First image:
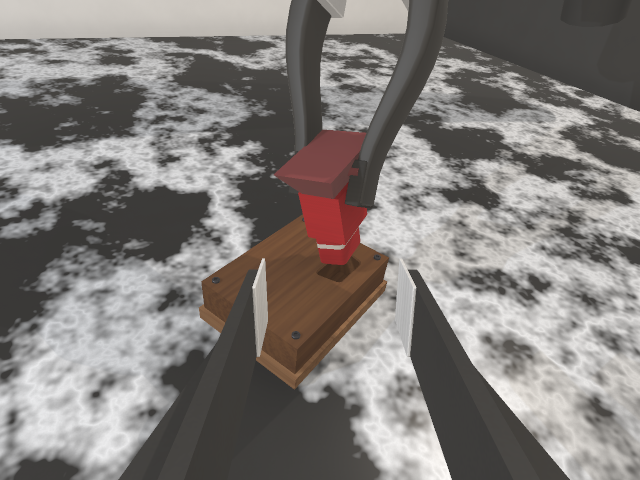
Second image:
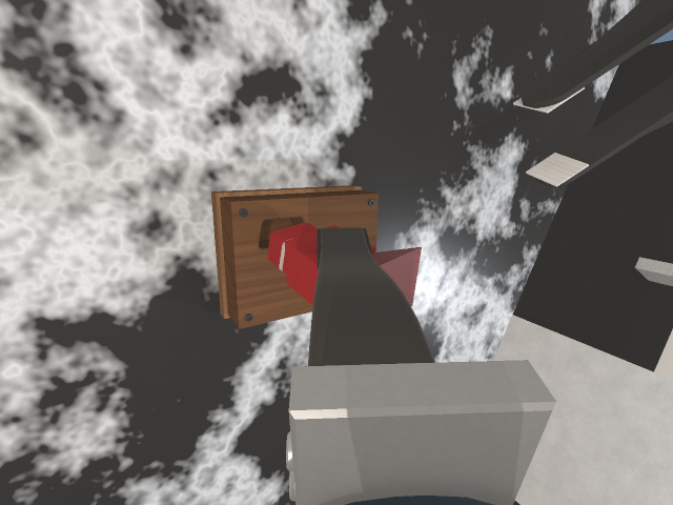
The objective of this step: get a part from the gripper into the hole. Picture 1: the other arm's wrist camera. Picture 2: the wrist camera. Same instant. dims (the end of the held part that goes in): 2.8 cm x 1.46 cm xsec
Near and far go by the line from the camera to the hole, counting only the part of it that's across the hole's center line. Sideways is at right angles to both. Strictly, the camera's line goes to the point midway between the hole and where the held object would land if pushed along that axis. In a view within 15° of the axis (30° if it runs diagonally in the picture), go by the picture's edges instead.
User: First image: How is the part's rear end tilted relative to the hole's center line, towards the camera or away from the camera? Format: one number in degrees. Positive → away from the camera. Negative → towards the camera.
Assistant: -2
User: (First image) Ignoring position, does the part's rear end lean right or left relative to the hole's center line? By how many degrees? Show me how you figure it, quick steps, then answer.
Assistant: Tip at (342, 250)
50 mm back along its center line: (330, 175)
If it were straight, that would be at (355, 174)
The difference has a component of 24.4 px left
At about 1.99 px/mm, that's 24.4 / 1.99 = 12.3 mm
Its rear end leans asin(12.3 / 50) = 14° that way, so its tip points right
So: Left, 14 degrees
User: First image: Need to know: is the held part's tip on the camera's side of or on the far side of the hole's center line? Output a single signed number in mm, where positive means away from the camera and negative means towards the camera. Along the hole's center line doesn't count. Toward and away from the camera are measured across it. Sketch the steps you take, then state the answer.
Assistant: The first image: tip at (342, 250), hole at (340, 266)
The second image: tip at (289, 239), hole at (284, 232)
Let g be the gap along the axis, d the offset away from the first image's camera, and s the offset to the right in the first image
s ≈ -0.5 mm
In the first image it looks 9.0 mm out along the axis: 0.75 g + 0.66 d = 9.0
In the second image it looks 4.0 mm out along the axis: 0.44 g - 0.49 d - 0.75 s = 4.0
Solving: g = 10.3 mm, d = 1.9 mm
So: +1.9
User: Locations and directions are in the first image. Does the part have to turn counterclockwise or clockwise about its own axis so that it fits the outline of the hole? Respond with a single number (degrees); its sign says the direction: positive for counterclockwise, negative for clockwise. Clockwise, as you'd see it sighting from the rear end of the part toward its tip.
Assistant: -8
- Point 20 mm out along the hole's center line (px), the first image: (345, 239)
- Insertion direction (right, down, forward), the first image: [-0.09, 0.78, 0.62]
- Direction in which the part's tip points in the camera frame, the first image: [0.16, 0.77, 0.62]
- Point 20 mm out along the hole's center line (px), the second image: (300, 240)
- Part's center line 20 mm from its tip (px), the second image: (313, 255)
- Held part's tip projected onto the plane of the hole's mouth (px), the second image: (281, 235)
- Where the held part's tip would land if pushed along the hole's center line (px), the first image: (340, 264)
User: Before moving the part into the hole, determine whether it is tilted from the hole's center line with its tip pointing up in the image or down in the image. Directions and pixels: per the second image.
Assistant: Up
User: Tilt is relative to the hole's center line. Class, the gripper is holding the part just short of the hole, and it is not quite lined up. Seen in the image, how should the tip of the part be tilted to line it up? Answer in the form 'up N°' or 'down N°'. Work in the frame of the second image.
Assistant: down 6°
